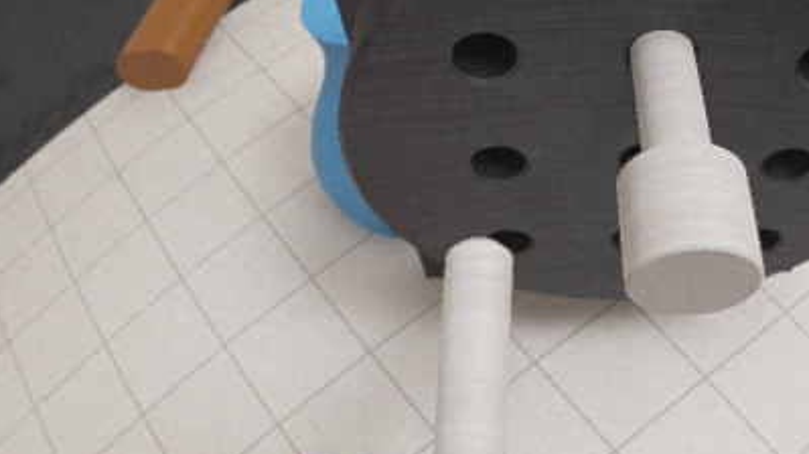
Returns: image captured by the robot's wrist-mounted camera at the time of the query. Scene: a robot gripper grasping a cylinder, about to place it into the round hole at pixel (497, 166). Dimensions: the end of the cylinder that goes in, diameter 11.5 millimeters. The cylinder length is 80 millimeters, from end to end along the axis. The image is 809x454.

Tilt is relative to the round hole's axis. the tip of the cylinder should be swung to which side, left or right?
left

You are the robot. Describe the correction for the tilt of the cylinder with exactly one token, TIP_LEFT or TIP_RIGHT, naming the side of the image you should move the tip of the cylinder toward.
TIP_LEFT

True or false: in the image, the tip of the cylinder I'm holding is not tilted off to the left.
True

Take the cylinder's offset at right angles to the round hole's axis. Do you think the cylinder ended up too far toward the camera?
Yes

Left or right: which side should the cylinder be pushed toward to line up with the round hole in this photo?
right

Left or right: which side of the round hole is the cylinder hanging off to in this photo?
left
